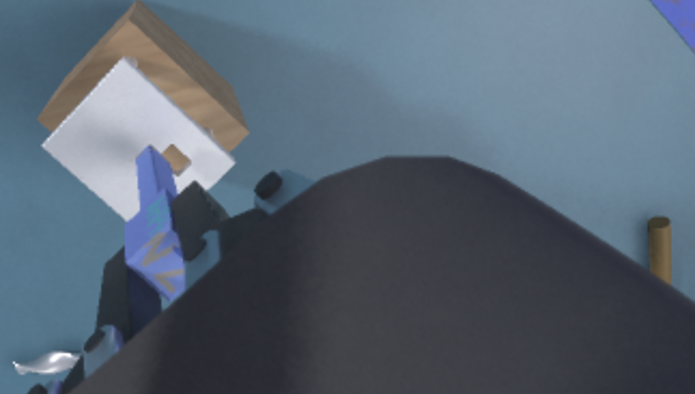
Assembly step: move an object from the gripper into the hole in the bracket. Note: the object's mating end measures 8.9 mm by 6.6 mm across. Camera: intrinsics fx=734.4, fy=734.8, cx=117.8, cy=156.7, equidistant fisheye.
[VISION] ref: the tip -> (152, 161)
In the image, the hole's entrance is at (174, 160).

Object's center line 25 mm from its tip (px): (157, 186)
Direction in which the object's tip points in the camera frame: [0.00, -0.26, 0.97]
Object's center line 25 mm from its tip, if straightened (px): (150, 191)
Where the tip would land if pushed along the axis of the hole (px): (153, 150)
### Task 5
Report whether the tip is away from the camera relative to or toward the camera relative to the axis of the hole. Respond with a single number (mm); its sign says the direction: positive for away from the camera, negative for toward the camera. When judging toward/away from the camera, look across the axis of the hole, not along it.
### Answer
-2.8
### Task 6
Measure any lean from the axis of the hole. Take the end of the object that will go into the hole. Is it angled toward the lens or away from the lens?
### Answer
Away from the lens
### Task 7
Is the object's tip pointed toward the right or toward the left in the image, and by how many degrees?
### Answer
Toward the left, 4°
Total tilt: 5 degrees
